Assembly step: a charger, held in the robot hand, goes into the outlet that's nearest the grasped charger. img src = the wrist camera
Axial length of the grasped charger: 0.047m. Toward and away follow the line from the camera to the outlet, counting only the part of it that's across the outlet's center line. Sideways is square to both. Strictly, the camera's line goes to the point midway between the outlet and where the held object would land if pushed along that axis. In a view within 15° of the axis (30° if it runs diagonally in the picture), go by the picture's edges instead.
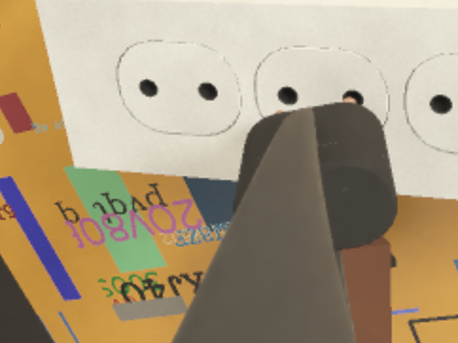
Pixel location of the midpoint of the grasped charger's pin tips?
[314, 110]

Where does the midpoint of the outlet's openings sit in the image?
[320, 97]

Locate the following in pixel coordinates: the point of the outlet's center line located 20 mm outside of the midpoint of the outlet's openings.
[302, 135]

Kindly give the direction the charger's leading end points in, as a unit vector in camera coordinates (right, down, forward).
[-0.03, -0.34, 0.94]

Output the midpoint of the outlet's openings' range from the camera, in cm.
20.0 cm

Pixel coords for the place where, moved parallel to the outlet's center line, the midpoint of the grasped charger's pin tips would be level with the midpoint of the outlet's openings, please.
[321, 97]

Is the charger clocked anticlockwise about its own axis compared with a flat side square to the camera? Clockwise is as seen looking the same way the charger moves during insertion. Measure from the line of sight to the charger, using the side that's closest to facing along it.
Yes

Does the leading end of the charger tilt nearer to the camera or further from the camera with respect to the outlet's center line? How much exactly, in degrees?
Further, 8.9°

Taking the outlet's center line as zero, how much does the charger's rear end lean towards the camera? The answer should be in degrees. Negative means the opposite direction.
8.9

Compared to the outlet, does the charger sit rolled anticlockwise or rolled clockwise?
Anticlockwise

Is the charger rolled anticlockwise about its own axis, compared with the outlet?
Yes
